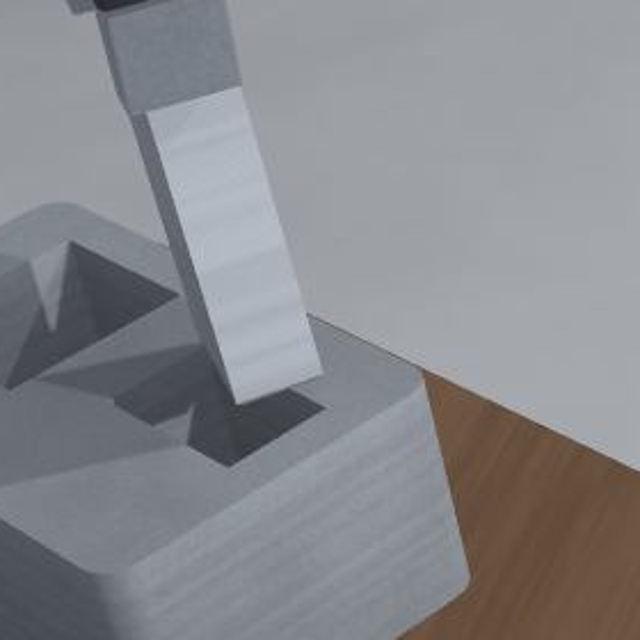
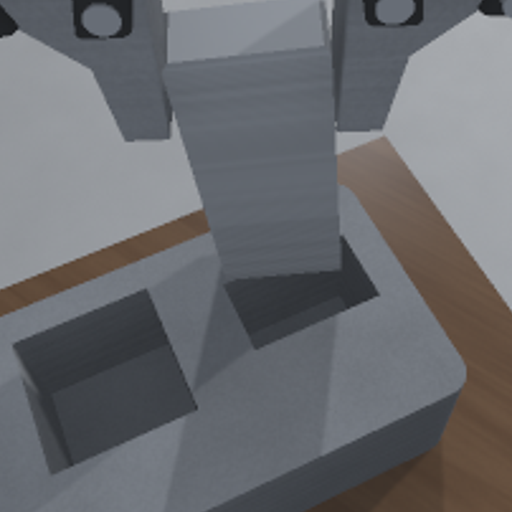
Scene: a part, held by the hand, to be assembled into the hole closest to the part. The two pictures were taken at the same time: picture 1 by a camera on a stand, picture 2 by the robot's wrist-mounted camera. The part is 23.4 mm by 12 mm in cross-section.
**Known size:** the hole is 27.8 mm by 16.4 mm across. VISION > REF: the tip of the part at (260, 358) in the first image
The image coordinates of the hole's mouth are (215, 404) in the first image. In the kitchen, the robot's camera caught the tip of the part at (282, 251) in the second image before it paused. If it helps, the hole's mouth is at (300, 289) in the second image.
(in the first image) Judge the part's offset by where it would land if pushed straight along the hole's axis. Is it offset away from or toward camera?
Away

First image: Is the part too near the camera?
No

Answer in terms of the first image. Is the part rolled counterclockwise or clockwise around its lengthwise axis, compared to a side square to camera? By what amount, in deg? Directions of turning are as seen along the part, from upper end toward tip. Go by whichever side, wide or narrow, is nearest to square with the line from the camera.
6 degrees counterclockwise

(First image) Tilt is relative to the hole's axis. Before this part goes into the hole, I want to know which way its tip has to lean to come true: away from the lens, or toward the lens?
Away from the lens

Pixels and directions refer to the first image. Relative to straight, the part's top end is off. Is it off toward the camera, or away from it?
away

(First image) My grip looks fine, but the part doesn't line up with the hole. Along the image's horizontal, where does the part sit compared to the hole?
To the right of it.

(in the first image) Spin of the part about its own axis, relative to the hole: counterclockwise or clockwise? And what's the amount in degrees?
22 degrees clockwise

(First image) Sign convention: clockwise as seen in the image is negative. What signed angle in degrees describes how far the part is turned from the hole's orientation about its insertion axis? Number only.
-22

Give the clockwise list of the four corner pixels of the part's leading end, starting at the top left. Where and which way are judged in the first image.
(206, 338), (276, 314), (316, 379), (243, 404)

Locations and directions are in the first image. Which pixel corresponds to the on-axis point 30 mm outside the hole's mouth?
(160, 212)

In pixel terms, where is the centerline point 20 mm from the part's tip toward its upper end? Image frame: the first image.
(221, 229)

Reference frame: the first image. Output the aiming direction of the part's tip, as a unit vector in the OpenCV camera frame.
[0.15, 0.85, 0.50]

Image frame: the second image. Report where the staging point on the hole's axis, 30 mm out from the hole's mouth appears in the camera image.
(297, 205)

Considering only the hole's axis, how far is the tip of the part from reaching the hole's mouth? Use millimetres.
3 mm

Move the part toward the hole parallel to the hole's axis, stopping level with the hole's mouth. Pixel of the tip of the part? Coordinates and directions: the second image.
(282, 258)

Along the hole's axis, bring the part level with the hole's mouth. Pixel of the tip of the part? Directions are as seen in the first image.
(265, 375)
